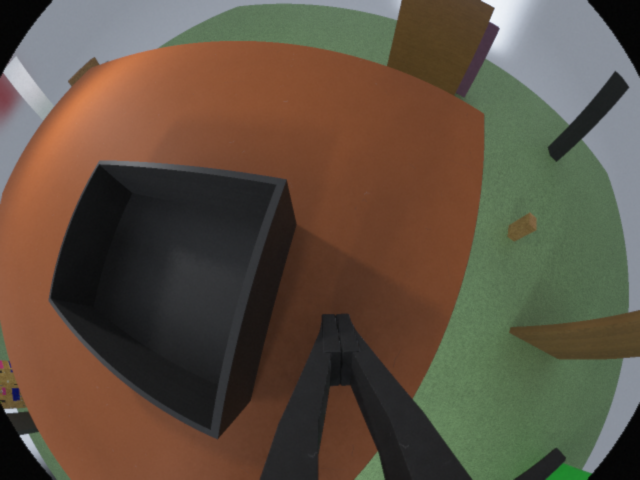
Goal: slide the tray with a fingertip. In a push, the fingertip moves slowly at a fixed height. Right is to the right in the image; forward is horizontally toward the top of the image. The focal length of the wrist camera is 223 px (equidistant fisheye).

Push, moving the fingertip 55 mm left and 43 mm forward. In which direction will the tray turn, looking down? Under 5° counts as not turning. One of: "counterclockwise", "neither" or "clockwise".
counterclockwise

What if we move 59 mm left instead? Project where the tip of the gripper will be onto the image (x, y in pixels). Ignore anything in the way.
(239, 325)

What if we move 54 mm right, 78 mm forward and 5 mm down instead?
(405, 215)

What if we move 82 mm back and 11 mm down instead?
(333, 437)

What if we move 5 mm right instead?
(343, 329)

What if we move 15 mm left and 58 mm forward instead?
(310, 236)

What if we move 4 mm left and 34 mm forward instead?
(327, 274)
